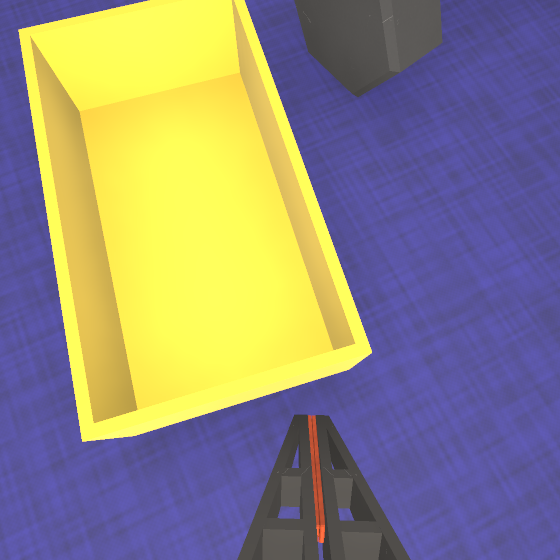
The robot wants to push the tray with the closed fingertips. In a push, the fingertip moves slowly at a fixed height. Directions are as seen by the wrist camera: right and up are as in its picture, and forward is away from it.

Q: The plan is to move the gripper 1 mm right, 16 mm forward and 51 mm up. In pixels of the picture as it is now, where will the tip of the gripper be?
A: [309, 273]

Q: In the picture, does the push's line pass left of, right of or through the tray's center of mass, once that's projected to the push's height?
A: Right of it

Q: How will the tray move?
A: It slides, and turns counterclockwise by about 15° (seen from above).

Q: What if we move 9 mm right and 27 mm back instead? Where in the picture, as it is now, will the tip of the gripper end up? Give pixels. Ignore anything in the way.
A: [349, 453]

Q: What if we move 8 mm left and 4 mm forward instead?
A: [286, 417]

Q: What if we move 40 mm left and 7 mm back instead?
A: [190, 429]

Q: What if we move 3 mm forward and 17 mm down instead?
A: [310, 469]
